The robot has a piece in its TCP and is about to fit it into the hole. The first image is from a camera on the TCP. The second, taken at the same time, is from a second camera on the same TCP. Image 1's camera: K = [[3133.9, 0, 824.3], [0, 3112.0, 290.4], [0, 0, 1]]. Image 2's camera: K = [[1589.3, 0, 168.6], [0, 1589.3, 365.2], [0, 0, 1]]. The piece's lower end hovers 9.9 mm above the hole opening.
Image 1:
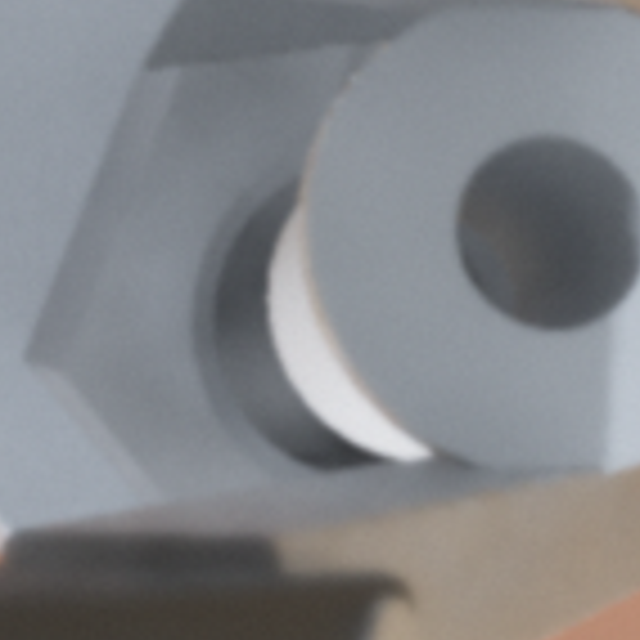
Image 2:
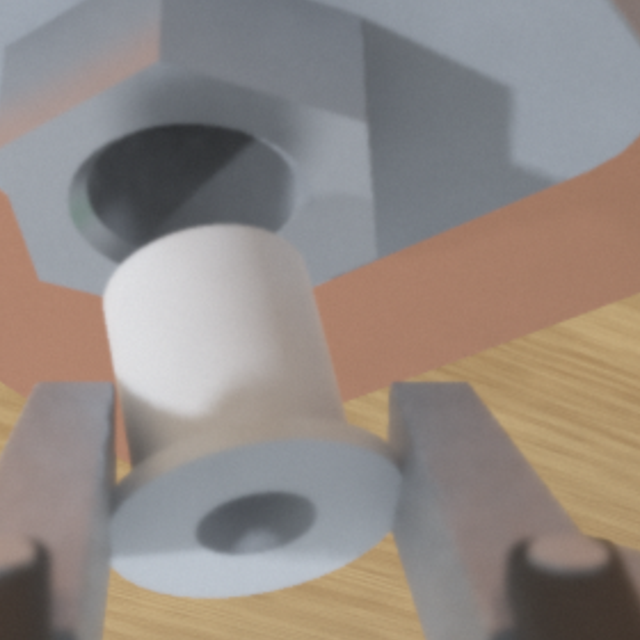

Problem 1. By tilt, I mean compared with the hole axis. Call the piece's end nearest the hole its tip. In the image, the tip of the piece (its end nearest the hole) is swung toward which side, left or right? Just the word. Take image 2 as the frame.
left
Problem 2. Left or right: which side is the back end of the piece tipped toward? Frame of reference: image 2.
Right
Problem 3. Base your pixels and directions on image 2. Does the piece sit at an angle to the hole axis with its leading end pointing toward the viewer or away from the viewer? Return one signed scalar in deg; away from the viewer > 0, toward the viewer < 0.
2
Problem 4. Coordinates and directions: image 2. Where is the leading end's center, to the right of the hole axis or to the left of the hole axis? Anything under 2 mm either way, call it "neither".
neither
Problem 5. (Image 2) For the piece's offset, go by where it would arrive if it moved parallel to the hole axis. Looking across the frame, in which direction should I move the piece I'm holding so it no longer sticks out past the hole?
To the left.
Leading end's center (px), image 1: [429, 301]
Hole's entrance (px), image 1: [382, 319]
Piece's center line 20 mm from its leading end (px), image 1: [528, 246]
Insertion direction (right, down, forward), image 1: [-0.40, -0.05, 0.91]
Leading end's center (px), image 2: [205, 292]
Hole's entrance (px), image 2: [191, 207]
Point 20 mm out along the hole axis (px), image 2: [184, 386]
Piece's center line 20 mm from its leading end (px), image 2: [246, 480]
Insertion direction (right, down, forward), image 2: [0.04, -0.83, 0.55]
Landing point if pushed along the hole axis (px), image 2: [208, 207]
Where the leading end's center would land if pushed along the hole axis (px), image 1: [382, 293]
